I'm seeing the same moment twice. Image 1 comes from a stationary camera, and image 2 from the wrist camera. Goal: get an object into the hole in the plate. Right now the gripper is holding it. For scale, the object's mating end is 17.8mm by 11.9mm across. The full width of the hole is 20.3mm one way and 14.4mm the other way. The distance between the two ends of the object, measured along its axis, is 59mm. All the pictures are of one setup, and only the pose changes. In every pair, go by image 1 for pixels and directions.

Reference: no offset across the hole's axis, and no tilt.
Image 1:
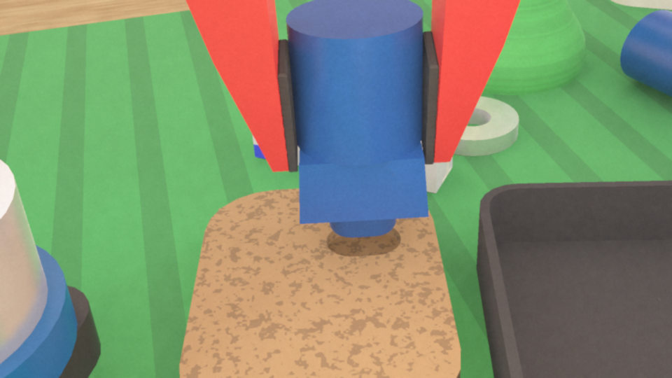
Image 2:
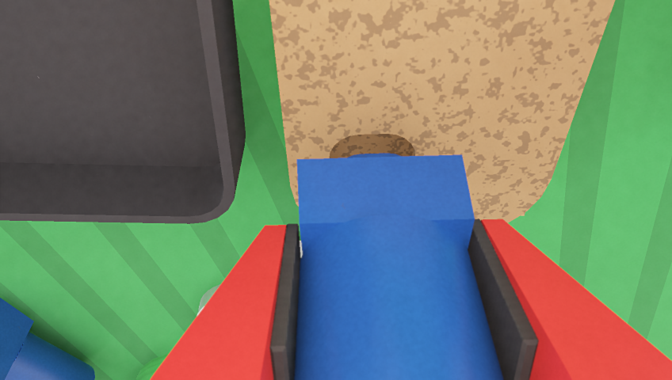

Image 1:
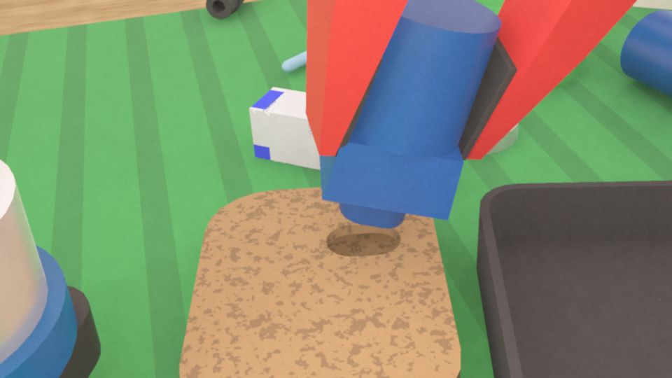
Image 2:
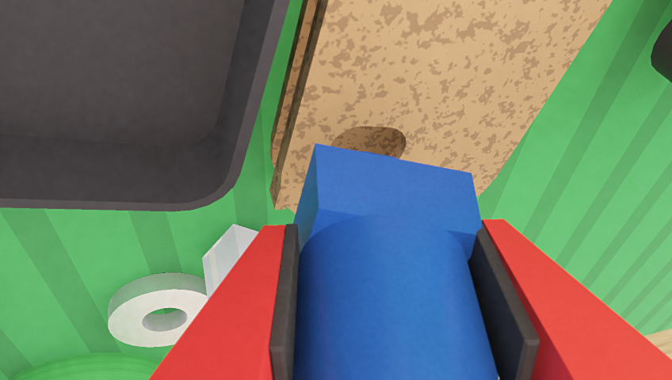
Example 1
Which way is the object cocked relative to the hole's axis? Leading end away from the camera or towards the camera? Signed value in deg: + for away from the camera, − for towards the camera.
0
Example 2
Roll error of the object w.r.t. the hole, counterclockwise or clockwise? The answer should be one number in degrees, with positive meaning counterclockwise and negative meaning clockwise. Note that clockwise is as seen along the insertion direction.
2
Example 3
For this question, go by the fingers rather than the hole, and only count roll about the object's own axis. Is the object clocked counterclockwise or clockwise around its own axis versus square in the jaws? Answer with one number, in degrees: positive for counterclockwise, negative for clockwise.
-15
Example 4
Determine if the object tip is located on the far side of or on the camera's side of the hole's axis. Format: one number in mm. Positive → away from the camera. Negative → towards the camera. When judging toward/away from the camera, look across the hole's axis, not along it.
-1

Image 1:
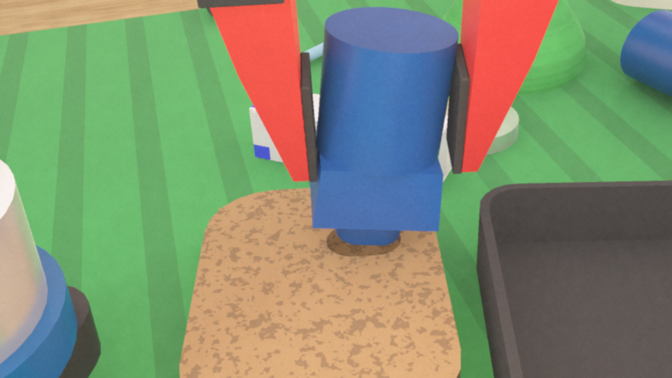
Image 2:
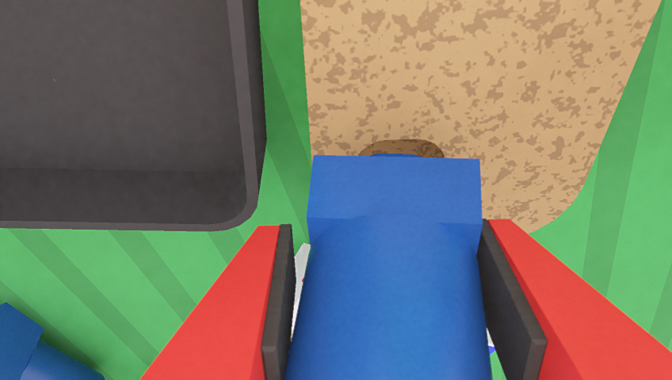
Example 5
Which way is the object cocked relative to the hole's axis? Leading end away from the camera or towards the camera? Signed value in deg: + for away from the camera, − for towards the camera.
0
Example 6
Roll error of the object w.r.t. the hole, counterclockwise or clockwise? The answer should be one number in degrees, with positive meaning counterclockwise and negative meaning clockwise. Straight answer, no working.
2
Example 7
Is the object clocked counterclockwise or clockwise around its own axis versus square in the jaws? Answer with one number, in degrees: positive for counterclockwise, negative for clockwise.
2
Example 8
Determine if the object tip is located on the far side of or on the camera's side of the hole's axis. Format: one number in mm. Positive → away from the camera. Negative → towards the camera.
1

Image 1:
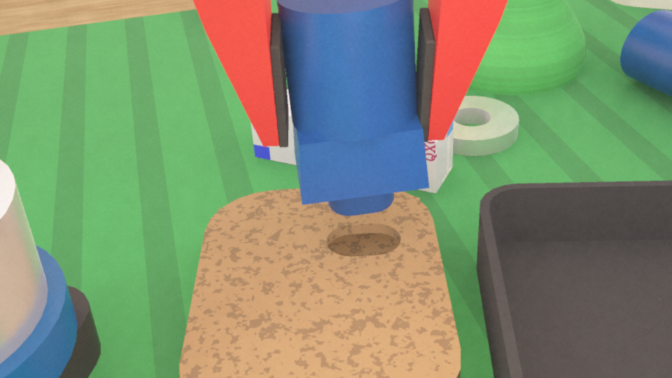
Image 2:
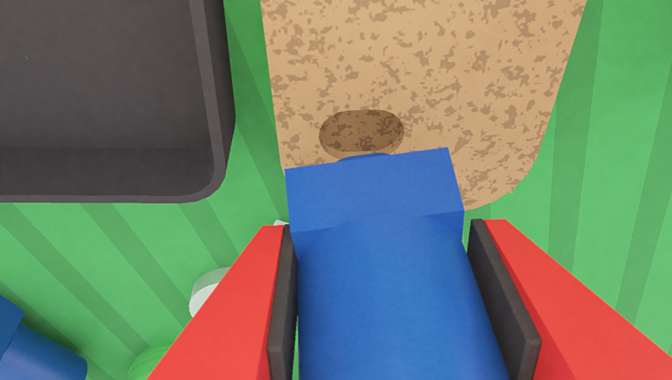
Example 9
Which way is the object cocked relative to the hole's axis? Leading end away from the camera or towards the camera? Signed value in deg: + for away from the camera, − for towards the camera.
0
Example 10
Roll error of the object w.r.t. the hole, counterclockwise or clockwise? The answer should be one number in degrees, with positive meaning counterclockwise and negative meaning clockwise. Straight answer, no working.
5
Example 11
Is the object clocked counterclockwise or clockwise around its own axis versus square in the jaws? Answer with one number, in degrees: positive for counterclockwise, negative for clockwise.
5
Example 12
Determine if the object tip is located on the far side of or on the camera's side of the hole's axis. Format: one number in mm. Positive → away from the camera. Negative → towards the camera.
4

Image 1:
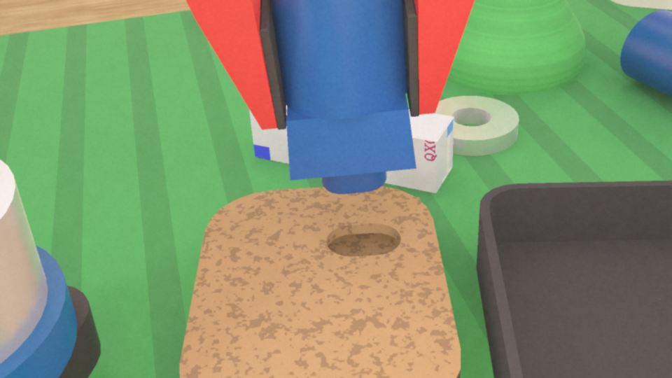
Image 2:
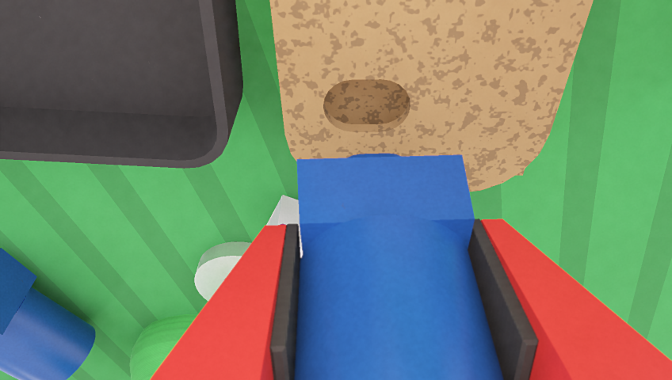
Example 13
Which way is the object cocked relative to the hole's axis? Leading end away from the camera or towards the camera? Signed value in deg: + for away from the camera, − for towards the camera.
0
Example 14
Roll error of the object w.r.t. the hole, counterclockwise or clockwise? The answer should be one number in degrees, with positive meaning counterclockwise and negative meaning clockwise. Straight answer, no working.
0
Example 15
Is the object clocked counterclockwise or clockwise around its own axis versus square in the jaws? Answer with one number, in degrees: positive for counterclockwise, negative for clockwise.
0
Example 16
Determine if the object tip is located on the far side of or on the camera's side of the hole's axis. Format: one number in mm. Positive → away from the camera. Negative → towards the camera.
9
